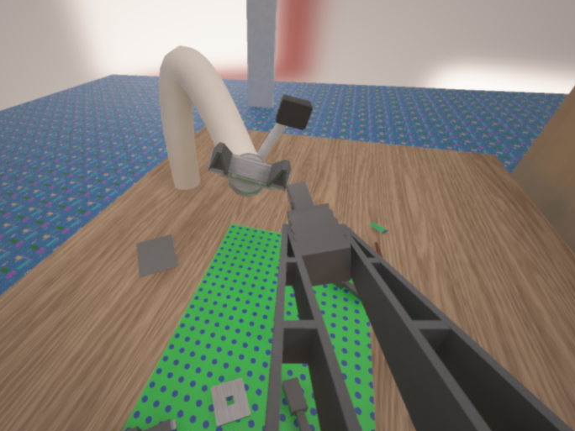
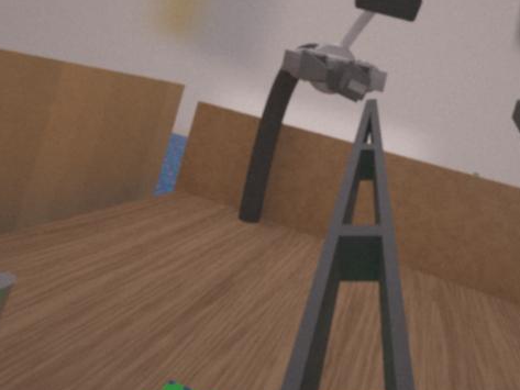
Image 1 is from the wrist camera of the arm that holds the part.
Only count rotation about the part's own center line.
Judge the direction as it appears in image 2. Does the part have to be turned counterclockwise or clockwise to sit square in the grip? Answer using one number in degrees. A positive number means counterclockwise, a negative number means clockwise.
+13.3

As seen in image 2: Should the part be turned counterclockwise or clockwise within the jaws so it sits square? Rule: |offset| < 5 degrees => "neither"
counterclockwise

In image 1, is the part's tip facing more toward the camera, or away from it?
away

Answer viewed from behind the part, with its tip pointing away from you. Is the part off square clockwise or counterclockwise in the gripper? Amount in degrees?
13.3 degrees counterclockwise

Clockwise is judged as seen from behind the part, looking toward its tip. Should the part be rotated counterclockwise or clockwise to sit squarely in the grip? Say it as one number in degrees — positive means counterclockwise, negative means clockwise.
-13.3
